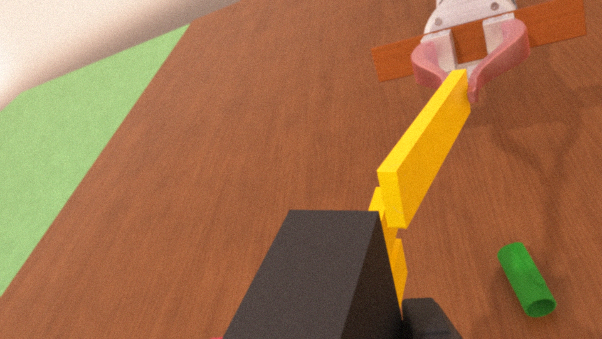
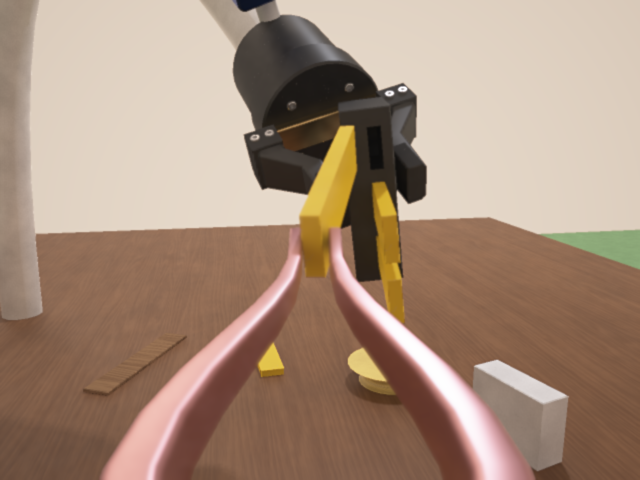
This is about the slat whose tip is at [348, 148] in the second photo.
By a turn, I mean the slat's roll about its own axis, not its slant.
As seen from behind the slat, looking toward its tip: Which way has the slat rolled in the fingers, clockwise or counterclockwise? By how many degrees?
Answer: Counterclockwise, 5°
